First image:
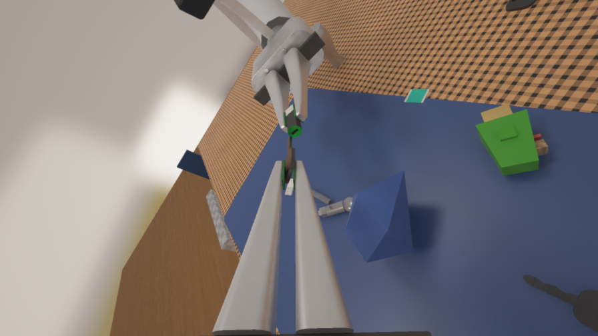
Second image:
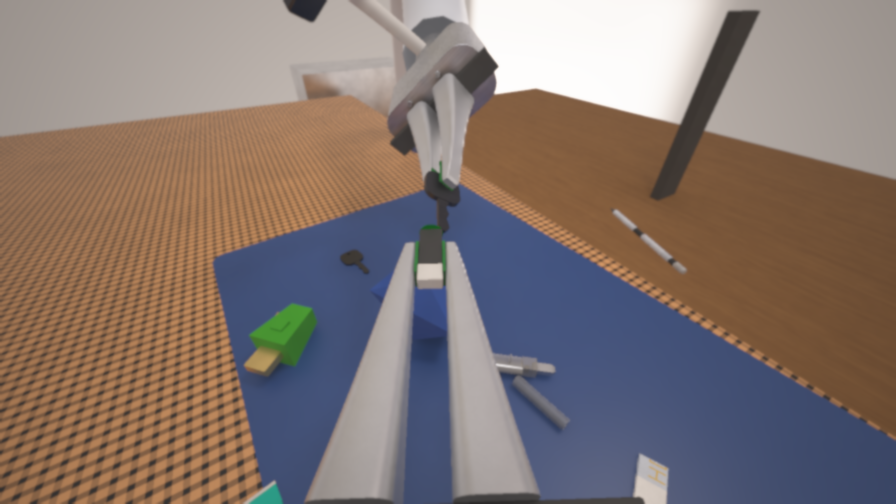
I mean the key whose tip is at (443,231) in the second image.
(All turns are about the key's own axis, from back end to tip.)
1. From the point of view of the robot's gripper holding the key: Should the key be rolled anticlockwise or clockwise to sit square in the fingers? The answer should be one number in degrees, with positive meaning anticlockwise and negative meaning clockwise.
+16.6
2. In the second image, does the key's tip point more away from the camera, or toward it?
toward
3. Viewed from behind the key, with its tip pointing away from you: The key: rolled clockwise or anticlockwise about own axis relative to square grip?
clockwise
